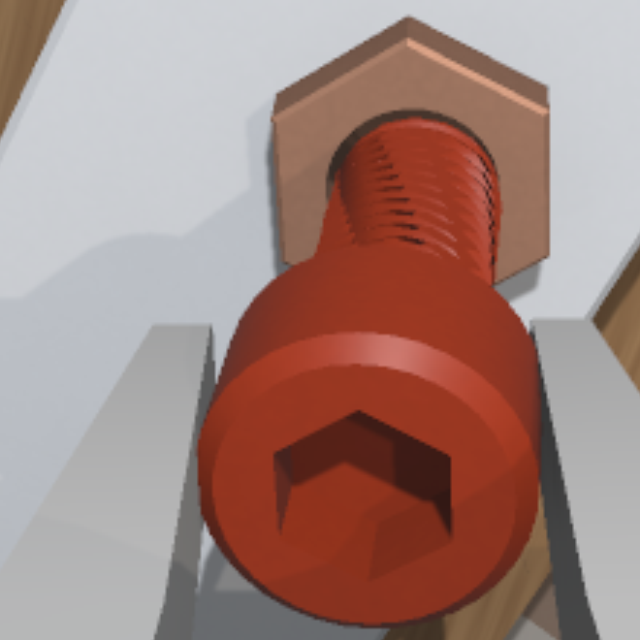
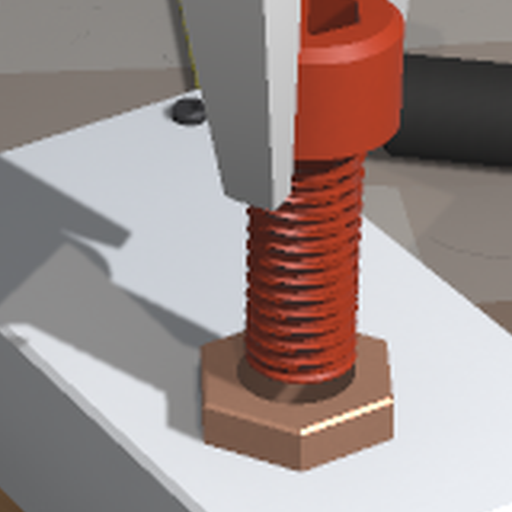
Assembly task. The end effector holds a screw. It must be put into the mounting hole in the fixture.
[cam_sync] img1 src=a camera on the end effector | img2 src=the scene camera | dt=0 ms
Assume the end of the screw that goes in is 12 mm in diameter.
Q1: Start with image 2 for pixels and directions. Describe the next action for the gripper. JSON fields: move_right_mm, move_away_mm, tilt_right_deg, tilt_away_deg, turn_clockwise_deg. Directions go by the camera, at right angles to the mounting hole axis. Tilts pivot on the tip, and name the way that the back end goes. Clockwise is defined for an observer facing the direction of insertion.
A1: {"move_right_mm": -0.4, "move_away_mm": 0.8, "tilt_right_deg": -2, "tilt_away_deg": -3, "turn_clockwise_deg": 0}
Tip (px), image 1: (418, 193)
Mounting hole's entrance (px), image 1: (412, 190)
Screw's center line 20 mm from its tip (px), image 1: (394, 323)
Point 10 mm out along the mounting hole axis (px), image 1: (409, 250)
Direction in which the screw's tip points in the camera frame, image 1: [0.10, -0.45, 0.89]
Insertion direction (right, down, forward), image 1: [0.05, -0.45, 0.89]
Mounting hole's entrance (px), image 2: (296, 370)
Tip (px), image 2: (299, 357)
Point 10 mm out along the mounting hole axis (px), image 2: (295, 290)
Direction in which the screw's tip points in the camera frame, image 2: [0.00, 0.86, 0.51]
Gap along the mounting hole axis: 2 mm
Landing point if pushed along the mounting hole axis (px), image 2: (299, 374)
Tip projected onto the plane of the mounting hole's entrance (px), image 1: (419, 180)
